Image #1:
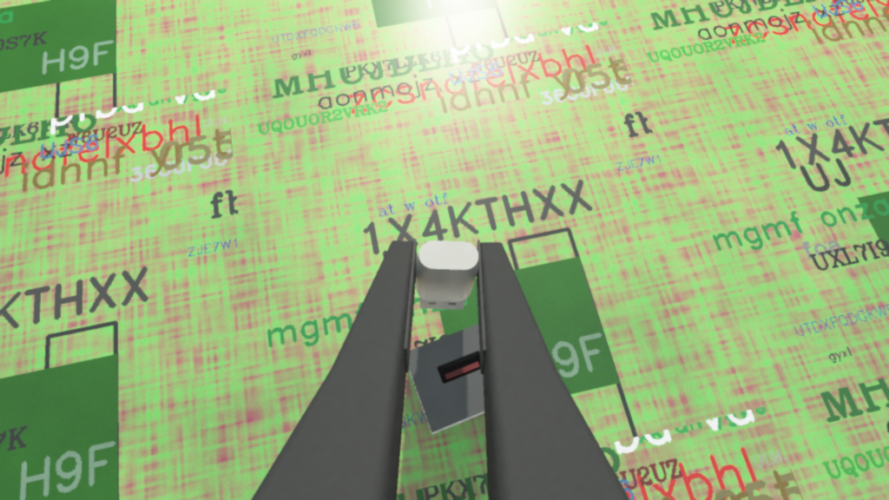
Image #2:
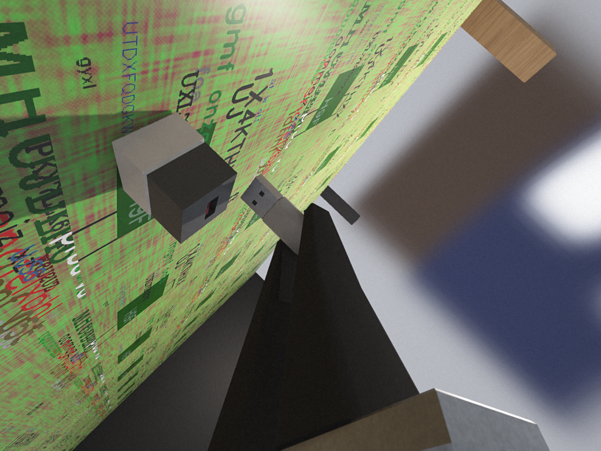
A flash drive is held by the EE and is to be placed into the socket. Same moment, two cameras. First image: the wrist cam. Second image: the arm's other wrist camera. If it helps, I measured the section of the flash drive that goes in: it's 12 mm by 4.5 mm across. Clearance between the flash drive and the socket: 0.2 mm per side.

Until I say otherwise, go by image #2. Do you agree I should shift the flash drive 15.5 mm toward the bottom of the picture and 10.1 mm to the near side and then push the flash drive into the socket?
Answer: No. Tilt the flash drive's rear end 4° to the near side, pivoting on its leading end. Twist it 22° counterclockwise, as seen from its rear end. Then make that move, and guide it straight in.
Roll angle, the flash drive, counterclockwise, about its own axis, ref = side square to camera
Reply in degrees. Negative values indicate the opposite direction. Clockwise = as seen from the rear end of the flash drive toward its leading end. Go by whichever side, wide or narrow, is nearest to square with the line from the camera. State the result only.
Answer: 35
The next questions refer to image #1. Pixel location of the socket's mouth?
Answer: (461, 367)
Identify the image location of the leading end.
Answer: (441, 301)
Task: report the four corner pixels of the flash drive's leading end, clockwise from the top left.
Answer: (420, 292), (462, 294), (462, 309), (419, 308)
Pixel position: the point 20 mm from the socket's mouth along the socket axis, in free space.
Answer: (463, 357)
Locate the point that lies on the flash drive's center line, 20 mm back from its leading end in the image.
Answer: (445, 278)
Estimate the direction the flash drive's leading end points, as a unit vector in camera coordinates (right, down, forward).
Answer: [-0.05, 0.37, 0.93]
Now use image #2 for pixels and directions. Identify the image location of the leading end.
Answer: (250, 185)
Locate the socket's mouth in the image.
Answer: (211, 208)
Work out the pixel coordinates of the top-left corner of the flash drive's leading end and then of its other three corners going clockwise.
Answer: (255, 176), (261, 173), (245, 194), (239, 197)
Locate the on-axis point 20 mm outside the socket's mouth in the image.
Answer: (253, 248)
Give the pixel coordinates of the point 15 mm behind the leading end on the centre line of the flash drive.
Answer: (278, 213)
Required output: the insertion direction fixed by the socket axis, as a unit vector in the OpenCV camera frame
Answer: [-0.72, -0.69, 0.05]
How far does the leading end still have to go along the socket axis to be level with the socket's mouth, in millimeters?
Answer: 1.5 mm
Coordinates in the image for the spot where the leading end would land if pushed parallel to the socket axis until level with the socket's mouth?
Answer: (247, 183)
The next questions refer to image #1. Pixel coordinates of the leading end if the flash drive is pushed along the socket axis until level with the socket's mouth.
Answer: (441, 302)
